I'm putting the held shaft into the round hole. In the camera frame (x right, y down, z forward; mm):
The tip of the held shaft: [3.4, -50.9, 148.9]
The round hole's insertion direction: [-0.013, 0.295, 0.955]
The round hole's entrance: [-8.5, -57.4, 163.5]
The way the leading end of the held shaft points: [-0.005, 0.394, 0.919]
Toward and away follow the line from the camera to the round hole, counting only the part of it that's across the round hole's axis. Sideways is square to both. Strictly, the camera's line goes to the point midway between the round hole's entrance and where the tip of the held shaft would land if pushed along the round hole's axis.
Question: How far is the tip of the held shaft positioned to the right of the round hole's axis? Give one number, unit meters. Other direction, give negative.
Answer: 0.012
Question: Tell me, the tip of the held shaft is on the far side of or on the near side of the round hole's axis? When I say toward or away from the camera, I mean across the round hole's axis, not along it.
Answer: near side
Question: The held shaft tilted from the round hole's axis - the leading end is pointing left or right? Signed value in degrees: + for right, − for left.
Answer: 0.4
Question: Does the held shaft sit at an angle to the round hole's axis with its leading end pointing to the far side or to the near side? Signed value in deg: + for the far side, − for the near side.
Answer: -6.0
